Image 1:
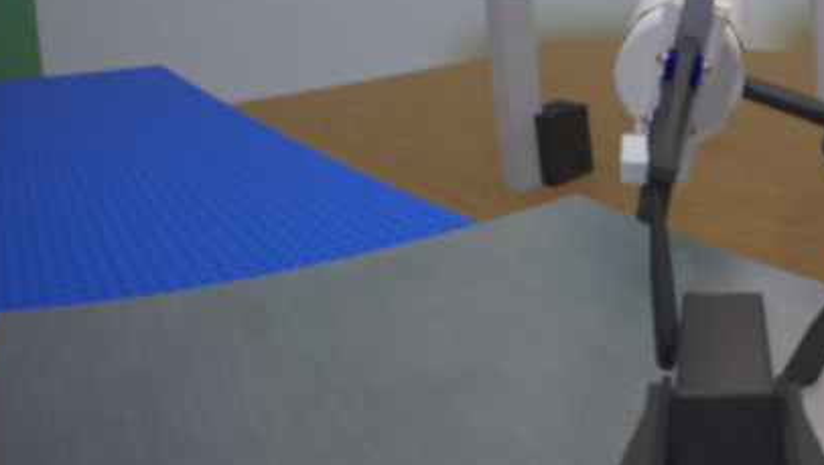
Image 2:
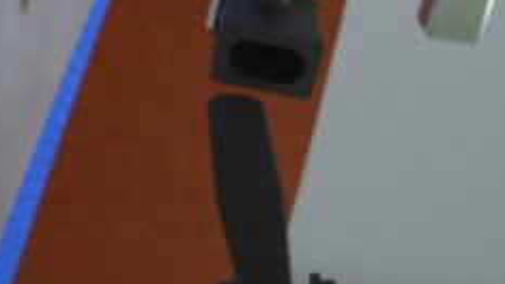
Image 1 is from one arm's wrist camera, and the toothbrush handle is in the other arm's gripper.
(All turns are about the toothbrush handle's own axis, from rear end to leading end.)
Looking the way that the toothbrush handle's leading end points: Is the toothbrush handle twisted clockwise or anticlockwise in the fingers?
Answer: clockwise
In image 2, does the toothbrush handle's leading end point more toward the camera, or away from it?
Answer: away
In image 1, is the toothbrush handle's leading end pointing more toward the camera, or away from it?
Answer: toward
